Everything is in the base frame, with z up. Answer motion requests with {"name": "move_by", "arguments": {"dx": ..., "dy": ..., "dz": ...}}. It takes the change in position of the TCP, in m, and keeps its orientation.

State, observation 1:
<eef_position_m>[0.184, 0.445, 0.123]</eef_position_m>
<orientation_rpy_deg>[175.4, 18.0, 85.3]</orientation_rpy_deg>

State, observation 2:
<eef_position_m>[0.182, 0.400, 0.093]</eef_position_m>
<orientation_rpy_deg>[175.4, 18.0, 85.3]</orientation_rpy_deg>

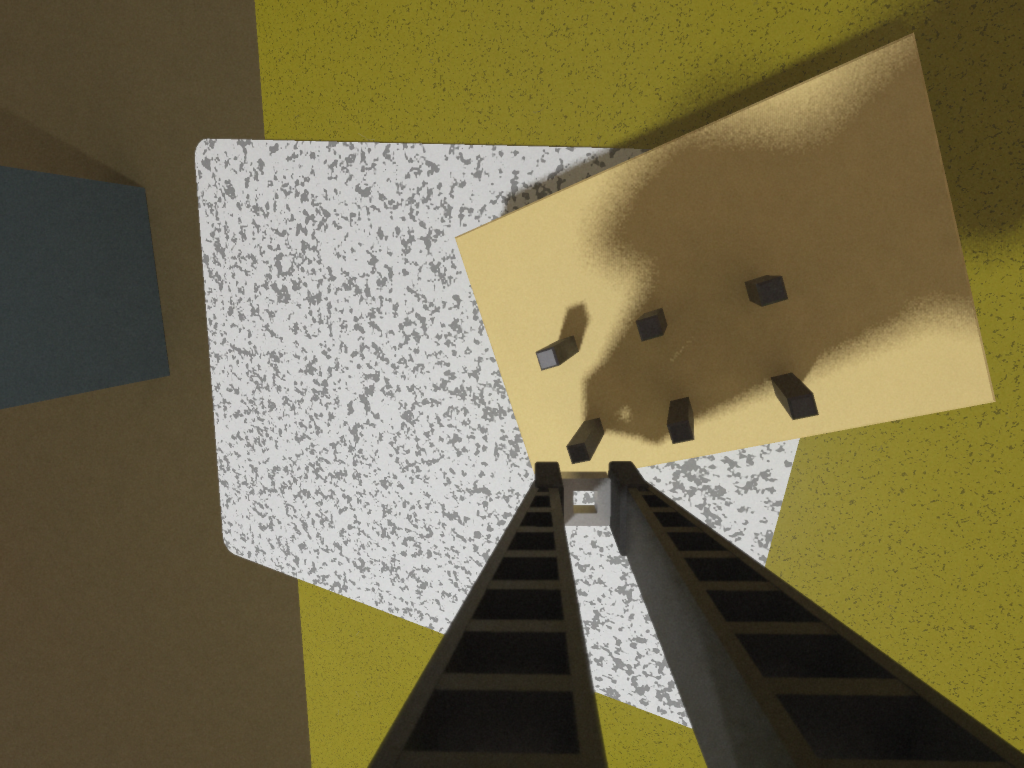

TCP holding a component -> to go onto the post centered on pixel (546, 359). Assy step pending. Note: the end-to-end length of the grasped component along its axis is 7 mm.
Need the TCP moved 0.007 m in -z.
{"name": "move_by", "arguments": {"dx": 0.000, "dy": 0.000, "dz": -0.007}}
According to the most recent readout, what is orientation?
[175.4, 18.0, 85.3]
